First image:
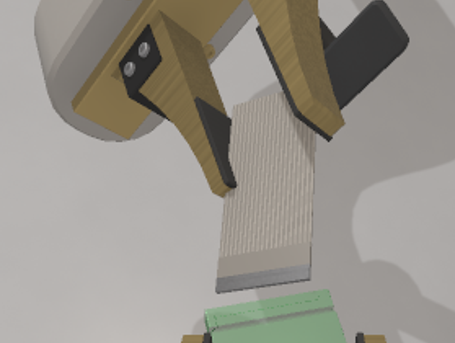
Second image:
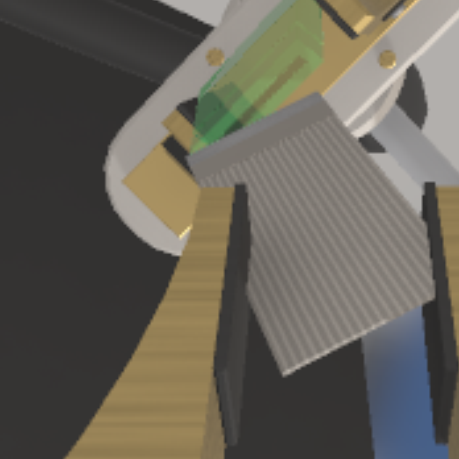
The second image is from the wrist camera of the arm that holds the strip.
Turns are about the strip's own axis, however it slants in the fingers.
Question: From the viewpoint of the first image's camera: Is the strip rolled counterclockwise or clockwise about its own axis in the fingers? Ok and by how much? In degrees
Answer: clockwise, 20°
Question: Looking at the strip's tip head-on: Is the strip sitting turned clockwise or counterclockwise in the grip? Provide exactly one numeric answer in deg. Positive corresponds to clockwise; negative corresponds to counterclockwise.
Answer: +20
